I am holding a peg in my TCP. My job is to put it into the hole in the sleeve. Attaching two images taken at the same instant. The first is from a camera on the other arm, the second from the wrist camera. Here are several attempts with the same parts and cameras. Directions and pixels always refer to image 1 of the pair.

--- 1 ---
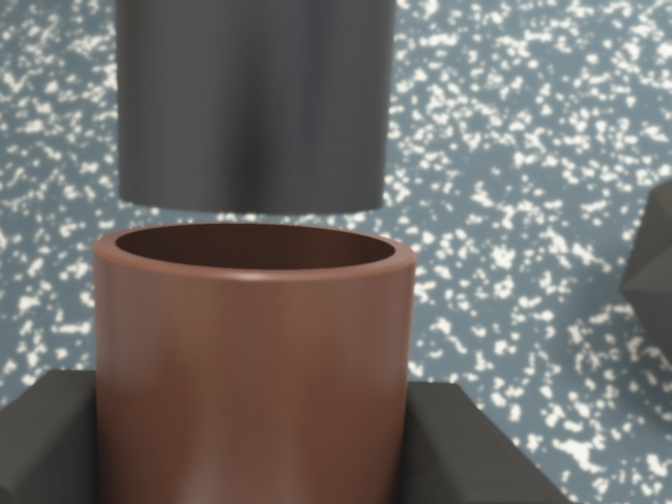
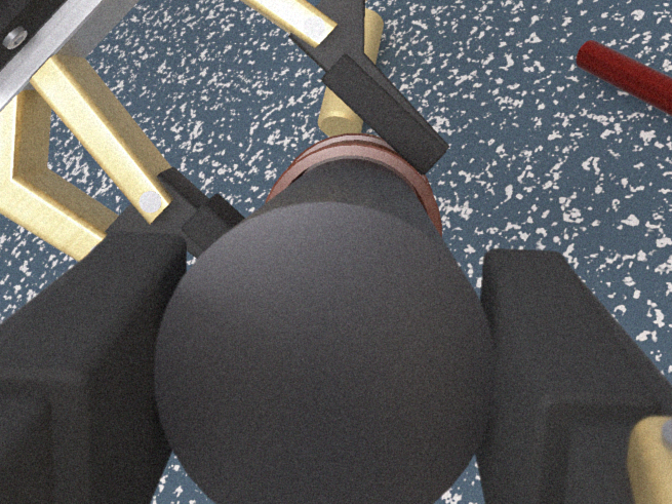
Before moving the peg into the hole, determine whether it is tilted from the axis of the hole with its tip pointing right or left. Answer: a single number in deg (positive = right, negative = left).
0
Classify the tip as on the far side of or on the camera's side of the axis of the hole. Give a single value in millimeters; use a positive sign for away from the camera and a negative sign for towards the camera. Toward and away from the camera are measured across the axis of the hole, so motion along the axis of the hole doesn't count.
0
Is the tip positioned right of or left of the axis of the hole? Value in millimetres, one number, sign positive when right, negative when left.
-1
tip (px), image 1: x=252, y=199
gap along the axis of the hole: 5 mm

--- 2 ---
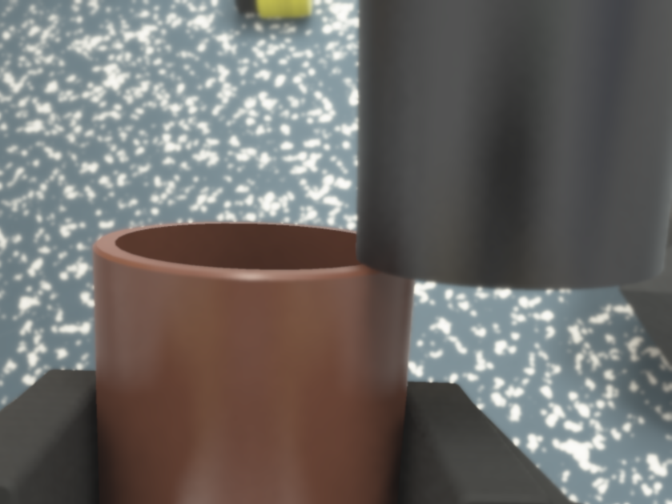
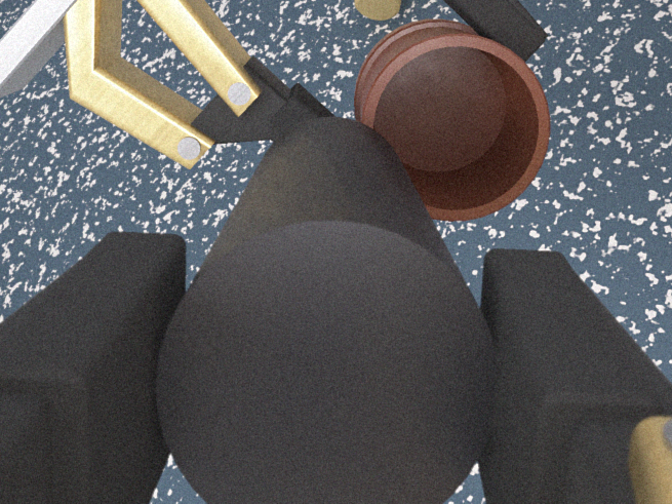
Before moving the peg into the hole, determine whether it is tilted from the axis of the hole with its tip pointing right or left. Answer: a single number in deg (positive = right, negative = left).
3
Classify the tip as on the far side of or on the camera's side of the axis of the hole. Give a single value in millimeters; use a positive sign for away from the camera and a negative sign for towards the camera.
-6
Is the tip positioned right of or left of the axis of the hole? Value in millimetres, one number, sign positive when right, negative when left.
25
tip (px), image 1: x=500, y=256
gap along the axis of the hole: 1 mm

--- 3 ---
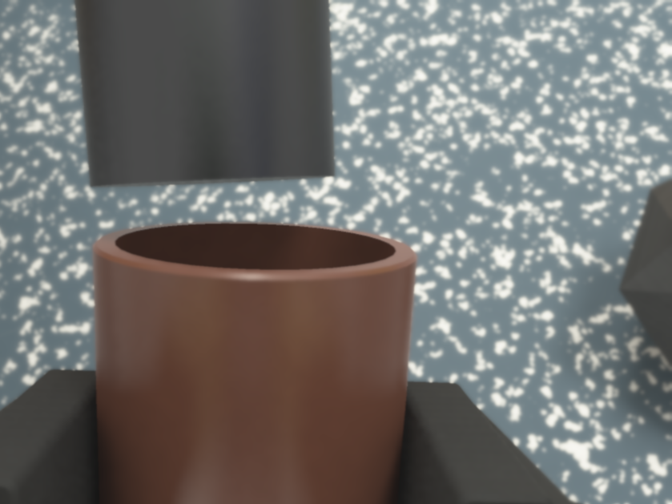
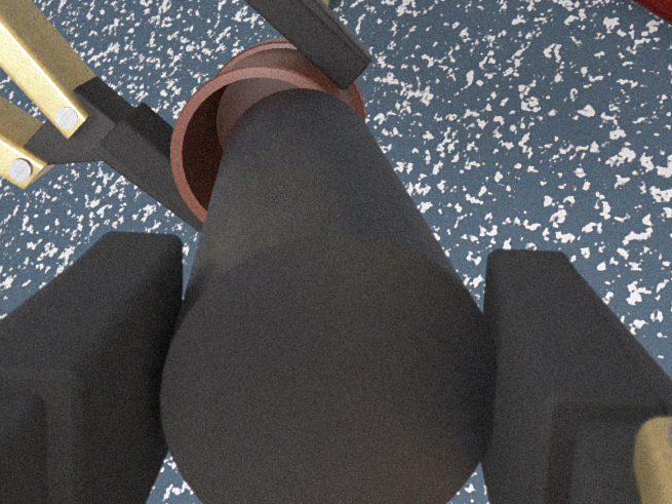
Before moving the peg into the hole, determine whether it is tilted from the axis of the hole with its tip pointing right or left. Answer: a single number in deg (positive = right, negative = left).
4
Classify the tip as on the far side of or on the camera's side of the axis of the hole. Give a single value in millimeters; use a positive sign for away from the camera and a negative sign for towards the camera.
6
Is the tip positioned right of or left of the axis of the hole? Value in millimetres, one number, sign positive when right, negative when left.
-5
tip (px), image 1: x=214, y=181
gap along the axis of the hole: 6 mm

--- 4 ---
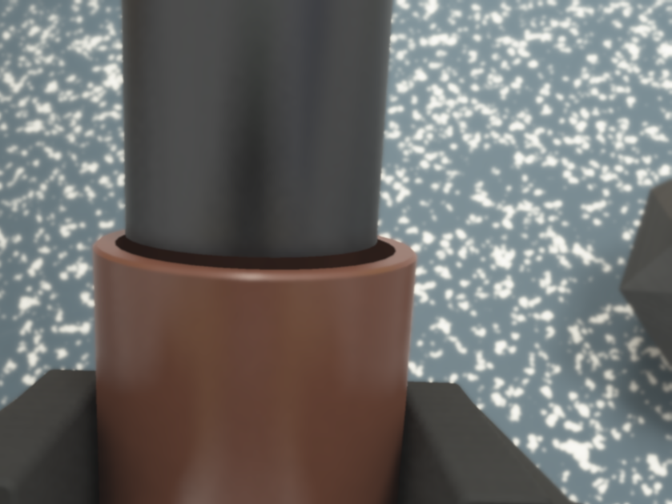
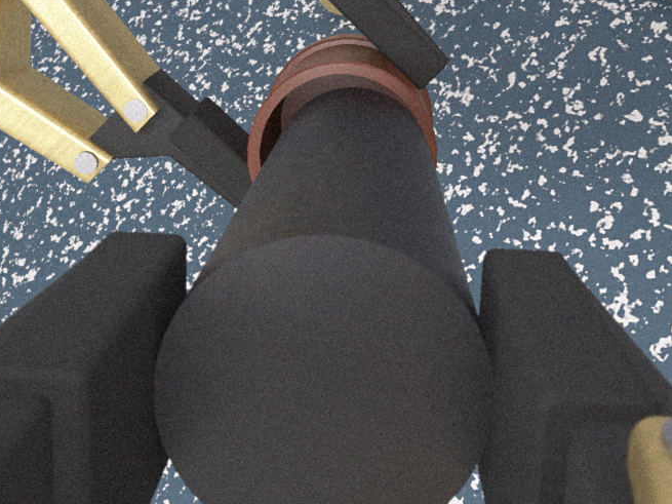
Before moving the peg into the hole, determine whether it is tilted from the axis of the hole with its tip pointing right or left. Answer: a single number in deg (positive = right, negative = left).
0
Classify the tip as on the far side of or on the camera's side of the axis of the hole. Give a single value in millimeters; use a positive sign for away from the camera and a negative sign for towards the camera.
2
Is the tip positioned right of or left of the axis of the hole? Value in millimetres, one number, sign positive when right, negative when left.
-1
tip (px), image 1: x=252, y=234
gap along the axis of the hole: 0 mm

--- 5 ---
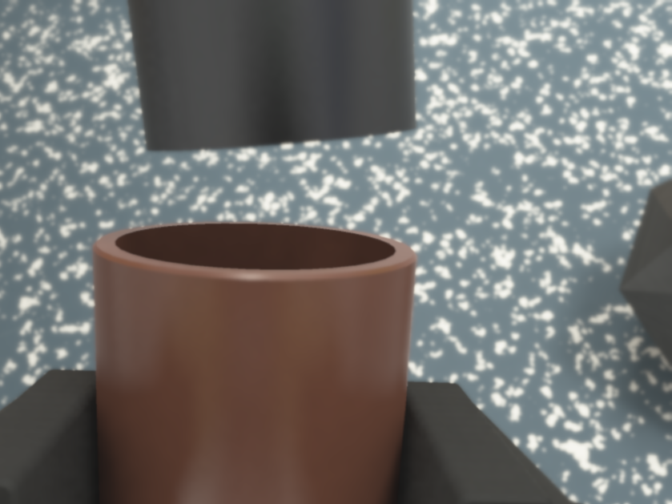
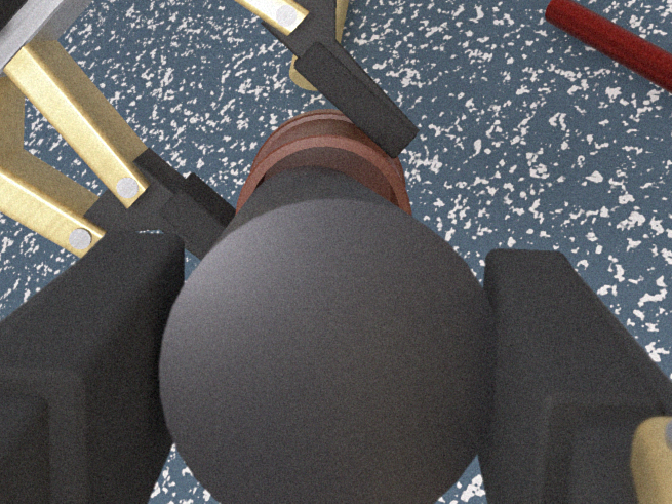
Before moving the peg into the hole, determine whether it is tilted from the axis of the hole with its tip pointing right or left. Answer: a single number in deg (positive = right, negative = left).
7
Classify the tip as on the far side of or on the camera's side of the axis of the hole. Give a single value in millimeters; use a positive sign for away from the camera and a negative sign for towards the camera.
-1
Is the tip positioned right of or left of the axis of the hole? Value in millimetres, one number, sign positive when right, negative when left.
2
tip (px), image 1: x=281, y=137
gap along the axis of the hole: 11 mm
